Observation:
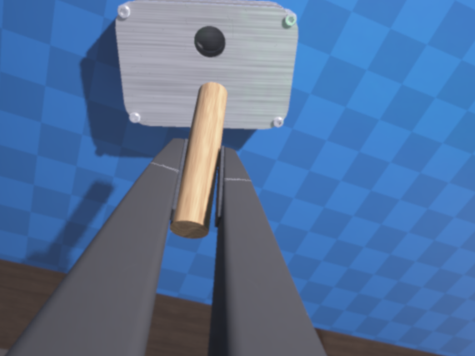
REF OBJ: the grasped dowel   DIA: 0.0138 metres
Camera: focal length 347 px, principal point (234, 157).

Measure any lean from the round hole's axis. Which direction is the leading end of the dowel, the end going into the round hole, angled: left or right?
right
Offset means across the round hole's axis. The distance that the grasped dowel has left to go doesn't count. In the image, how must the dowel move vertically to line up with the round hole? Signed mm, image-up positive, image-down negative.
+14.4 mm
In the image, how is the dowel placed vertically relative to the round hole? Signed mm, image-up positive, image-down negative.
-14.4 mm
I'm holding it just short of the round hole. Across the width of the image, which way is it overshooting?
To the right.
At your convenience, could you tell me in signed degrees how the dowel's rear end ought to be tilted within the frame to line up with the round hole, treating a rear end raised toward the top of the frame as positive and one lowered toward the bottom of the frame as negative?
+22°
